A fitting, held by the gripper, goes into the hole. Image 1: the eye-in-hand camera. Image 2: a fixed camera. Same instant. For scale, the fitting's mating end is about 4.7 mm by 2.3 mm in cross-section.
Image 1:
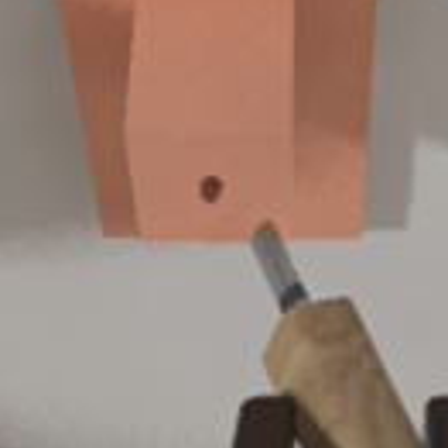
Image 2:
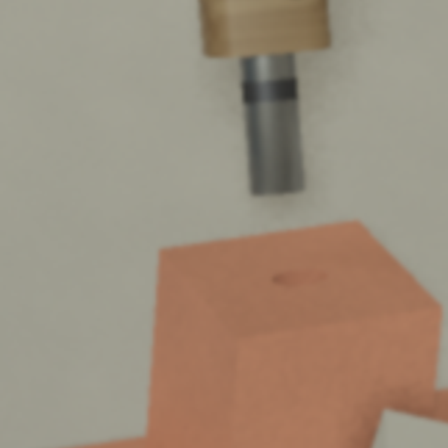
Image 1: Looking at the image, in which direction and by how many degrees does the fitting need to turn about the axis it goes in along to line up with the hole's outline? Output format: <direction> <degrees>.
counterclockwise 17

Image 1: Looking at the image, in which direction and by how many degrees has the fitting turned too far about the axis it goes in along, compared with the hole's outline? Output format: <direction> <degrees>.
clockwise 17

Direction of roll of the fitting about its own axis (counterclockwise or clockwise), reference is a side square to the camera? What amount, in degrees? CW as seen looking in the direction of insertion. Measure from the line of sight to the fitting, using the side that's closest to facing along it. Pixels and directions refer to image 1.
Unclear from this view: probably between 37° clockwise and 7° clockwise. A closer look or another angle would help.

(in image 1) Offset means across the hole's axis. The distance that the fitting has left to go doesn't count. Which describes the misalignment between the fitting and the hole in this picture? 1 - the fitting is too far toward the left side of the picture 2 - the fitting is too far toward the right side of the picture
2

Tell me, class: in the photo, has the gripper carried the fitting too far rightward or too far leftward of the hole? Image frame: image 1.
It has carried it too far rightward.

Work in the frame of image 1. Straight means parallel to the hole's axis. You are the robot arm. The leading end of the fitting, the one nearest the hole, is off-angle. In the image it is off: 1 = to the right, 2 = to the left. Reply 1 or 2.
2

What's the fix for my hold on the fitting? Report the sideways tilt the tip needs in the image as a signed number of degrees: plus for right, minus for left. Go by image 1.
22°

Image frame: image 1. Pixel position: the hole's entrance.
[212, 190]

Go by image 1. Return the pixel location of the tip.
[261, 234]

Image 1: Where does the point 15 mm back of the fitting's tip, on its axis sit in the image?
[318, 357]

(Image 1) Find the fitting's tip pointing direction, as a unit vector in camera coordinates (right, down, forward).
[-0.39, -0.79, 0.47]

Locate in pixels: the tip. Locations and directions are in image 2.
[277, 193]

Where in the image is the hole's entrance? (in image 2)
[299, 277]

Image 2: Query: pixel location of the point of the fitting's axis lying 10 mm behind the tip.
[268, 74]

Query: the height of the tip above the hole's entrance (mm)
5

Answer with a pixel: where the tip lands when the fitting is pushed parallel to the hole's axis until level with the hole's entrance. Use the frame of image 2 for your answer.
[273, 249]

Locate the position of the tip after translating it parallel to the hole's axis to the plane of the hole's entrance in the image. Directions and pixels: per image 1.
[263, 191]
